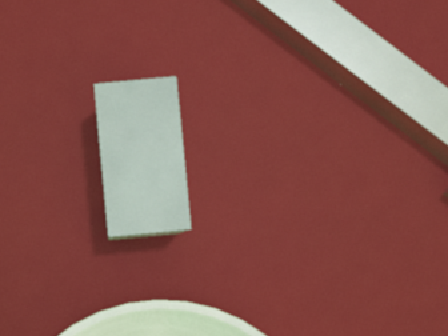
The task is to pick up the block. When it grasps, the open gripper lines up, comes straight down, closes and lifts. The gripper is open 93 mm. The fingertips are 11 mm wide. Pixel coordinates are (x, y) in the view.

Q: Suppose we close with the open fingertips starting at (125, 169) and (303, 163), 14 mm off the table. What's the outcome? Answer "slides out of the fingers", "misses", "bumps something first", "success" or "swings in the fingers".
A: bumps something first
